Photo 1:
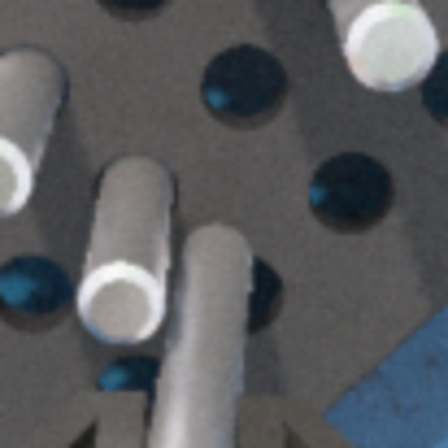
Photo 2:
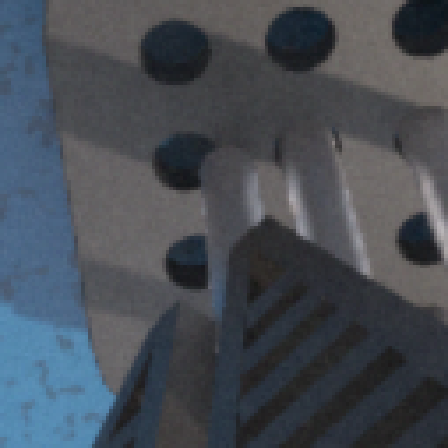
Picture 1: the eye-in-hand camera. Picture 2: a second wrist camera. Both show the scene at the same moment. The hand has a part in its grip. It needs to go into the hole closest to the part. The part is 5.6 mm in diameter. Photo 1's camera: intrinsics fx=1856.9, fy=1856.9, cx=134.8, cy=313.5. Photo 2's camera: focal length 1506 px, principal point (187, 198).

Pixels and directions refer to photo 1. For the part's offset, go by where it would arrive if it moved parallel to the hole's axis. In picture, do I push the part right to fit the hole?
Yes
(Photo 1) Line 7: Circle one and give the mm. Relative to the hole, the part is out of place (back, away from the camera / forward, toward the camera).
Forward, toward the camera, 4 mm
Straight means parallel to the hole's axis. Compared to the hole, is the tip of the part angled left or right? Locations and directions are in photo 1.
Right.
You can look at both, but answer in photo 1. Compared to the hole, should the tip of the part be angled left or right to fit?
Left.
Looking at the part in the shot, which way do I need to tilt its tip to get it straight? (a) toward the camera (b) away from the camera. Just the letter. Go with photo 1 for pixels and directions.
b
